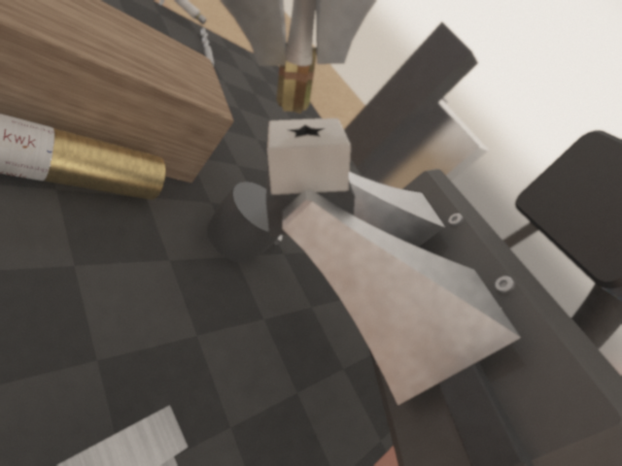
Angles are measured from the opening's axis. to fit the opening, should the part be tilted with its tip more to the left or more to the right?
right
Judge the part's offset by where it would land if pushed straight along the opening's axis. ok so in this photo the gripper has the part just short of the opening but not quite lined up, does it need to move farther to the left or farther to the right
farther to the right
